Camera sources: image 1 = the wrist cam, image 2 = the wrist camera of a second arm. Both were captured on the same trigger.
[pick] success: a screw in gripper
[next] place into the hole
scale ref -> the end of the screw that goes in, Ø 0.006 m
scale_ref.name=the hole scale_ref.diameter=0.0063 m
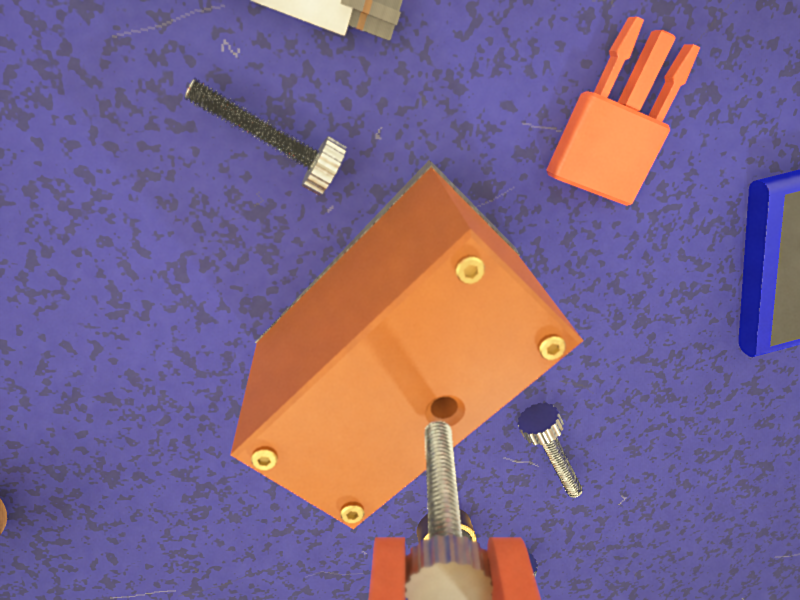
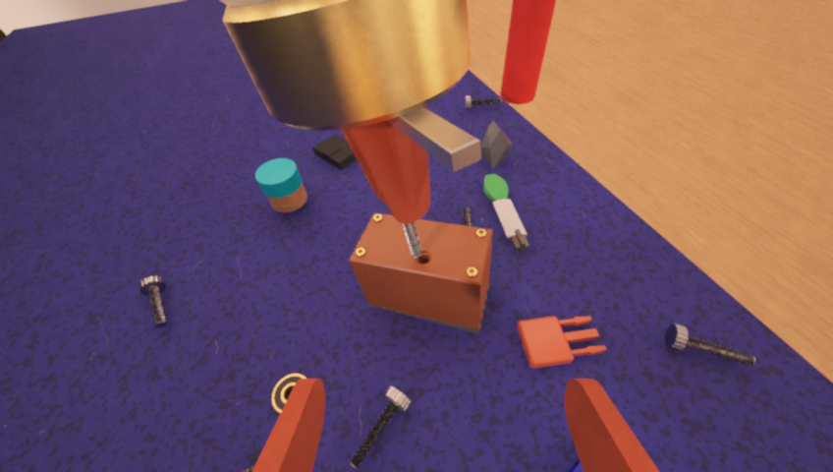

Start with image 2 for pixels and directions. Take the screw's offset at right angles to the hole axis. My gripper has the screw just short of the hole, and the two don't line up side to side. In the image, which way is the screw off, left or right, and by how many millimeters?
Left, 3.1 mm
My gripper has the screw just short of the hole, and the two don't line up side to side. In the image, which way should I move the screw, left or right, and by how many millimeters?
Right, 3.1 mm
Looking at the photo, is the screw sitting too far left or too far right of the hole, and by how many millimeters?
Too far left, 3.1 mm
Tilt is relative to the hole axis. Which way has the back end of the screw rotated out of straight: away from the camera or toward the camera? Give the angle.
Away from the camera, 6°
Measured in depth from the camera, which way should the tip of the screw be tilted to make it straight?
Away from the camera
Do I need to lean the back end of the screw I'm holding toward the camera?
Yes.
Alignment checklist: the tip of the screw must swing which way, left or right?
left
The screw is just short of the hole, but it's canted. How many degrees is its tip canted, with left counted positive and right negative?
-3°
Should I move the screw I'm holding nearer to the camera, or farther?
I should move it nearer.
